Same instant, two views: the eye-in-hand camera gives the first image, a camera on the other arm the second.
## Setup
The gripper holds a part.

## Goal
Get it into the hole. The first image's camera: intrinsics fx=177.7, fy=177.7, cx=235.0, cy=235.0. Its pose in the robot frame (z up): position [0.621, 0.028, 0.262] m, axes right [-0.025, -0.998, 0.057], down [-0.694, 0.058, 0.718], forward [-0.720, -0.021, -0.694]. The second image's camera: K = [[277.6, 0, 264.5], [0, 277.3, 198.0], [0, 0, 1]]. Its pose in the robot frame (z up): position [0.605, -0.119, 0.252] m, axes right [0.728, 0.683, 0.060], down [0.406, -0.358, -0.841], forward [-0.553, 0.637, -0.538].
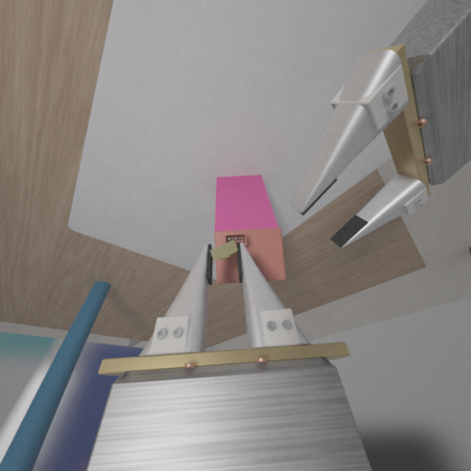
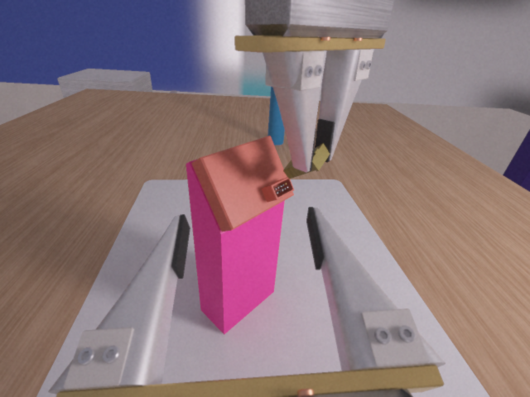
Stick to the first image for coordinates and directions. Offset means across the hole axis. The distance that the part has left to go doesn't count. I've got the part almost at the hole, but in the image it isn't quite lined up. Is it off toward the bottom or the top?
bottom
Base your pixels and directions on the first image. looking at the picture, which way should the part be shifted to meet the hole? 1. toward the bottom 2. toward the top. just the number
2
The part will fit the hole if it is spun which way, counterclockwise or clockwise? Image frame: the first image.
clockwise
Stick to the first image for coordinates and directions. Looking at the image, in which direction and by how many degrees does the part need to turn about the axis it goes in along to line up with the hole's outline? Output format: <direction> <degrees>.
clockwise 21
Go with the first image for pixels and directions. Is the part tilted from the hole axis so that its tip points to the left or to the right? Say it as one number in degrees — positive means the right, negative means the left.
0
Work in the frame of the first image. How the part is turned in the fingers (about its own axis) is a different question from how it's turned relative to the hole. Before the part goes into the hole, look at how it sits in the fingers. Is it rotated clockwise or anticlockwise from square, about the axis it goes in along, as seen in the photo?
It's rotated anticlockwise from square.
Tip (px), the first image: (225,252)
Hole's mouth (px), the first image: (235,239)
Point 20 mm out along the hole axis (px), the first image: (235,236)
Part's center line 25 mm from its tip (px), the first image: (224,250)
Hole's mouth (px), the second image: (283,187)
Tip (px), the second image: (291,167)
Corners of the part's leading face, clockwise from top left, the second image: (293,156), (299,165), (289,179), (282,170)
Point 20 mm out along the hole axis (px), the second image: (302,182)
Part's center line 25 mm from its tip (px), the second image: (317,158)
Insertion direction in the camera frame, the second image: [-0.62, 0.17, 0.76]
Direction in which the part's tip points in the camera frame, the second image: [-0.62, 0.17, 0.77]
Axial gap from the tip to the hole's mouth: 6.0 mm
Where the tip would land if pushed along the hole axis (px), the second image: (285,169)
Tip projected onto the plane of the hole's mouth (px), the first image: (225,252)
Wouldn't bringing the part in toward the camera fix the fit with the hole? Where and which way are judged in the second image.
Yes
